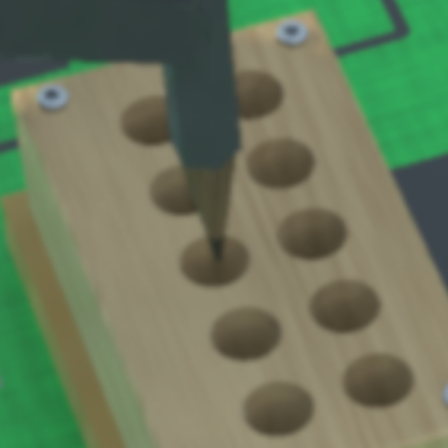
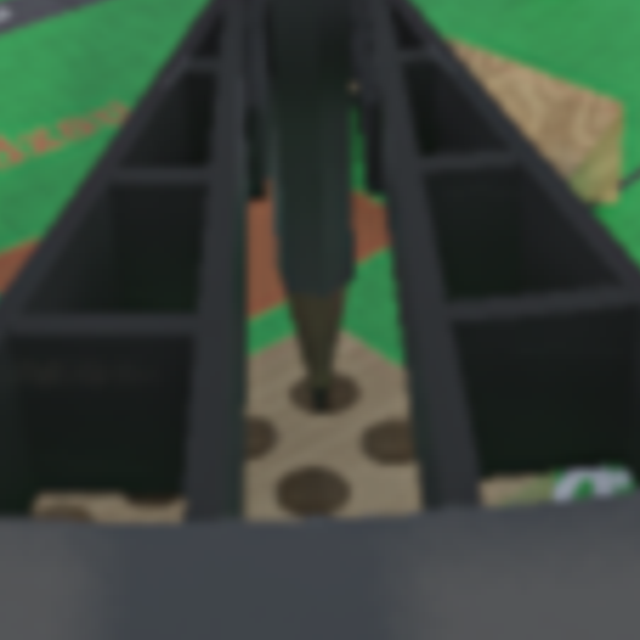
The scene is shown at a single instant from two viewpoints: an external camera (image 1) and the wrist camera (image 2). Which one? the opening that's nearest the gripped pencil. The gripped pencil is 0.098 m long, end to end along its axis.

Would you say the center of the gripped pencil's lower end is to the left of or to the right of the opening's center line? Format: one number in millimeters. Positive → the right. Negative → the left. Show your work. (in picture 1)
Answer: Bottom at [218, 258], opening at [245, 333]
Gap along the axis ≈ 18.1 mm
Pushed straight in, it lands at [226, 338]
Its miss has a component of 19.5 px to the left
Scale that way ≈ 6.44 px/mm
Offset = 19.5 / 6.44 = 3.0 mm
Answer: -3.0

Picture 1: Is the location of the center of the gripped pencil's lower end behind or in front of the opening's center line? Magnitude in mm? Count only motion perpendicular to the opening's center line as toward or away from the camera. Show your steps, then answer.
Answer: Picture 1: bottom at [218, 258], opening at [245, 333]
Picture 2: bottom at [320, 414], opening at [312, 491]
Let g be the gap along the axis, d the offset away from picture 1's camera, and s the offset to the right in picture 1
s ≈ -3.0 mm
In picture 1 it looks 11.6 mm out along the axis: 0.66 g + 0.75 d = 11.6
In picture 2 it looks 11.0 mm out along the axis: 0.71 g - 0.29 d + 0.64 s = 11.0
Solving: g = 18.0 mm, d = -0.4 mm
Answer: in front, 0.4 mm
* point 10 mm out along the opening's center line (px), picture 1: [241, 290]
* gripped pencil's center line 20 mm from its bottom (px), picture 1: [208, 167]
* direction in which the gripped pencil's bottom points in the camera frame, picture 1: [0.03, 0.55, 0.84]
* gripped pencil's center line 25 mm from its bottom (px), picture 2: [315, 271]
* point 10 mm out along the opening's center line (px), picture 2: [309, 444]
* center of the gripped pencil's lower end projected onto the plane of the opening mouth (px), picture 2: [325, 503]
